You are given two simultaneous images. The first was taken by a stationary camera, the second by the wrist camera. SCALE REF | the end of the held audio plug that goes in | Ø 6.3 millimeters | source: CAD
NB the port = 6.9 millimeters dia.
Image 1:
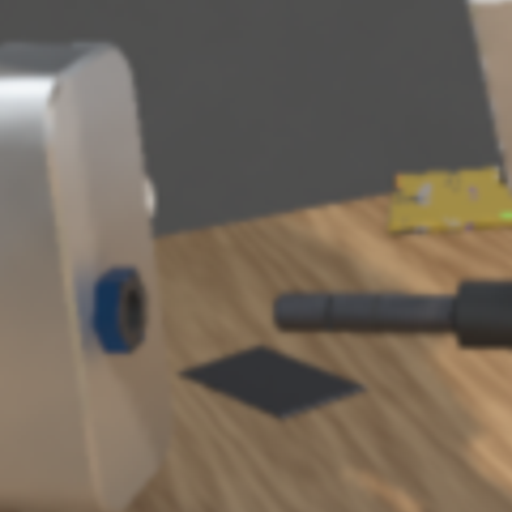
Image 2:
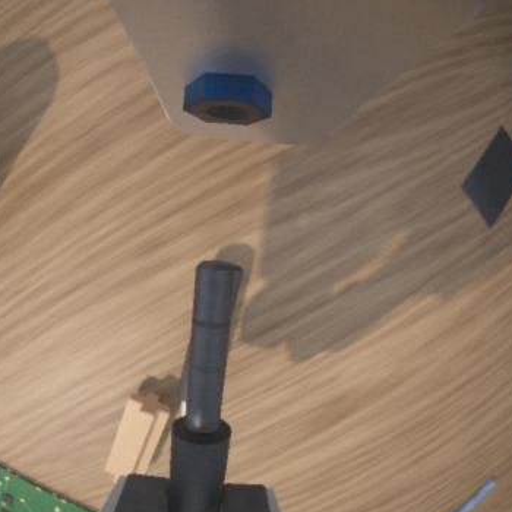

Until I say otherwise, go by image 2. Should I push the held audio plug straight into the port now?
Yes. It's lined up and straight, so guide it straight in.
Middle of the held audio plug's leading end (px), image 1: (276, 312)
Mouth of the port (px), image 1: (132, 311)
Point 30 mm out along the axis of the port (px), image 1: (310, 312)
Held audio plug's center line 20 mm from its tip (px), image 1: (399, 313)
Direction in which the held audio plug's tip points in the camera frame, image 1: [-0.94, -0.04, 0.34]
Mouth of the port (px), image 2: (227, 112)
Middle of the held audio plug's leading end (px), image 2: (216, 262)
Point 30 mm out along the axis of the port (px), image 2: (212, 297)
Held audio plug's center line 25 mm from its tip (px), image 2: (203, 404)
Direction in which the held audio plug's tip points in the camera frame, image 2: [0.08, -0.98, -0.17]
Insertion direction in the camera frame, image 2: [0.08, -0.98, -0.17]
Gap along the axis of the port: 24.3 mm
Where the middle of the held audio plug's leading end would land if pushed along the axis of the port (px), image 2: (227, 113)
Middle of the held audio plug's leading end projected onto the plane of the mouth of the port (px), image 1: (133, 311)
